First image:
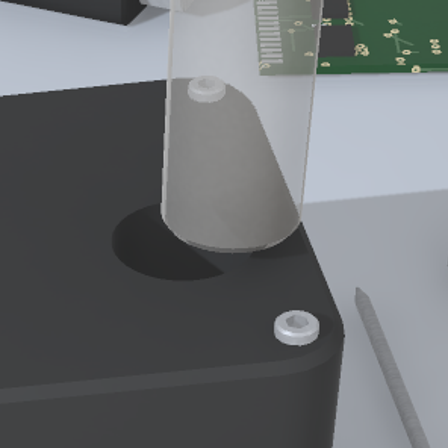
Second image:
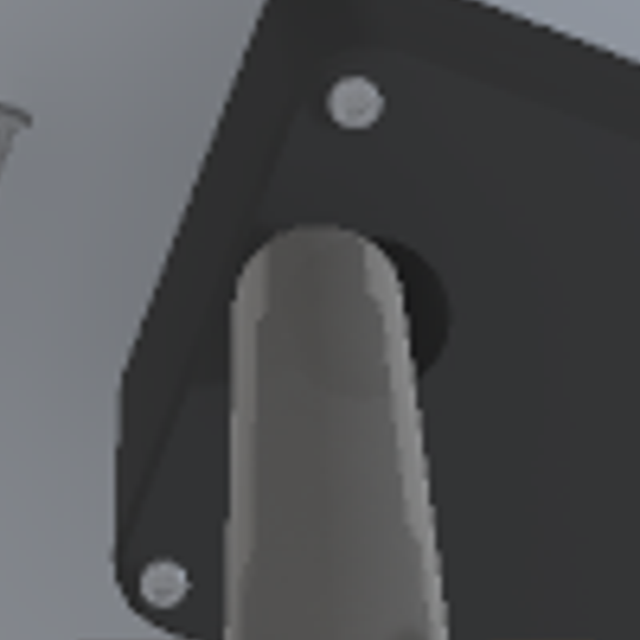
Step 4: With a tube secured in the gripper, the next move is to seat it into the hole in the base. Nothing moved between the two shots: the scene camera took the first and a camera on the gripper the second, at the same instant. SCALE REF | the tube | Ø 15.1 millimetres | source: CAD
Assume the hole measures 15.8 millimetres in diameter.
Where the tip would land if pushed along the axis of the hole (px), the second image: [317, 293]
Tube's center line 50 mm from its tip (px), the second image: [330, 533]
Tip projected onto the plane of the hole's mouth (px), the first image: [229, 238]
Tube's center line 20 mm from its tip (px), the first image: [243, 47]
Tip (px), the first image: [230, 220]
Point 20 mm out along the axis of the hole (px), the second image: [382, 393]
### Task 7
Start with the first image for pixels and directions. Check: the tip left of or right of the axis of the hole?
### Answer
Right
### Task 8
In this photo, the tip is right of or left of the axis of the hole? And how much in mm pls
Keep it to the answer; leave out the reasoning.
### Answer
Right, 5 mm
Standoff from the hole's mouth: 2 mm
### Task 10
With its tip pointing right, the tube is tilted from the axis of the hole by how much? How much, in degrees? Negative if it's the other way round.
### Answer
-1
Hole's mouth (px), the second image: [365, 318]
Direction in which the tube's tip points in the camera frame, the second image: [0.06, -0.50, 0.86]
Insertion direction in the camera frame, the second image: [0.02, -0.47, 0.88]
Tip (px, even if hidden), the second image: [318, 301]
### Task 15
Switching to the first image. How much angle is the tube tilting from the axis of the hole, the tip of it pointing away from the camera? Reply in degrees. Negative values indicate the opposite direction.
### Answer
-3
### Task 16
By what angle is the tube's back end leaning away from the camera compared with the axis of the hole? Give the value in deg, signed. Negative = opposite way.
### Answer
3
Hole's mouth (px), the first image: [182, 239]
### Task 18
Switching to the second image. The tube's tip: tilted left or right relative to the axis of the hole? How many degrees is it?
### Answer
Right, 3°
